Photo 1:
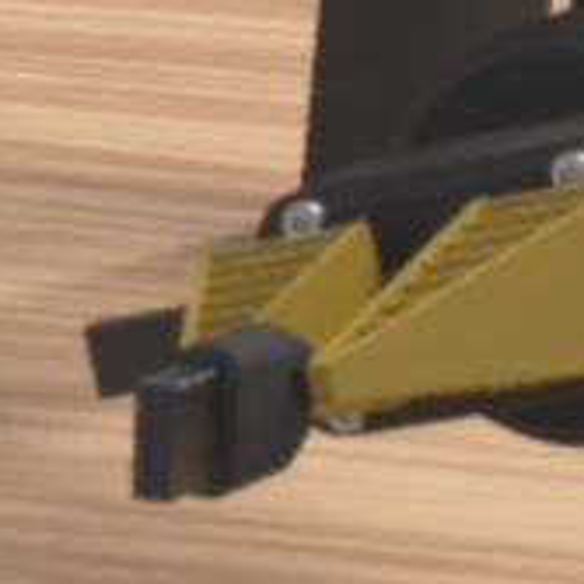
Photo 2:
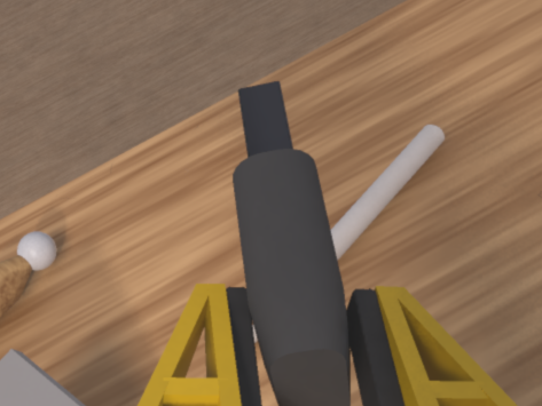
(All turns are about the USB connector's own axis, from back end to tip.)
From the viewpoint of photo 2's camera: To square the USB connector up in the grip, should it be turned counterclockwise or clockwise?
clockwise
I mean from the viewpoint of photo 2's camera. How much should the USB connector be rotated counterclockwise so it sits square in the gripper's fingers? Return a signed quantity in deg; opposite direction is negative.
-16
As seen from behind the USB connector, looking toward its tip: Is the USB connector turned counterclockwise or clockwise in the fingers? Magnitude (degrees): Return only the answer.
counterclockwise, 16°
